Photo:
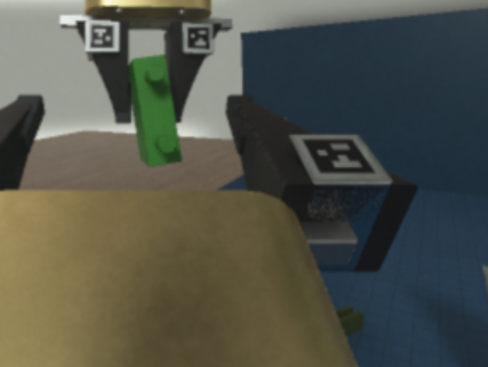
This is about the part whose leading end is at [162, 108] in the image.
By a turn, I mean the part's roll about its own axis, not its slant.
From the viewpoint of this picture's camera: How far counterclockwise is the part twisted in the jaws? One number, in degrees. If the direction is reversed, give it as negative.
9
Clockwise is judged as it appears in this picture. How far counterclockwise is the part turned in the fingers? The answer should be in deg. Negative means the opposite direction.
9
